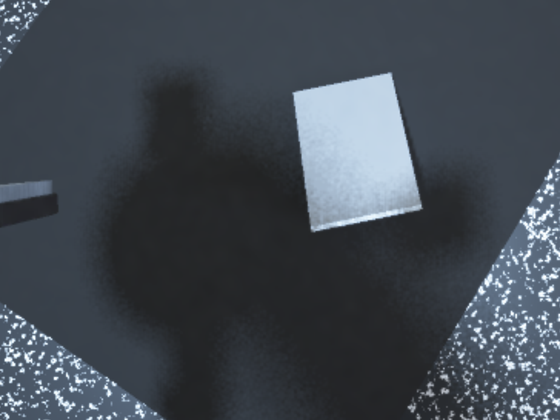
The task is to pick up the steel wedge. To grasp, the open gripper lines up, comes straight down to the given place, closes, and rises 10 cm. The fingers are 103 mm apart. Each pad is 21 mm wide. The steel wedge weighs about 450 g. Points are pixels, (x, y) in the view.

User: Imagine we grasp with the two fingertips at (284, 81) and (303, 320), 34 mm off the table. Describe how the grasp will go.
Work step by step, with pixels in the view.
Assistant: Way in: clear.
Between the pads: nothing. They close 2 mm short of it.
Answer: The fingers miss it, and close on air.
